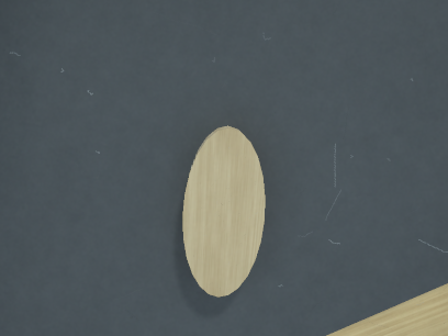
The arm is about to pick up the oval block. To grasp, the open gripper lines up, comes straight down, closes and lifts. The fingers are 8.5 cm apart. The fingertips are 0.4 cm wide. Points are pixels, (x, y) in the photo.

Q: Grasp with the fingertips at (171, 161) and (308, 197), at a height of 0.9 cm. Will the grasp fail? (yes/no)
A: no
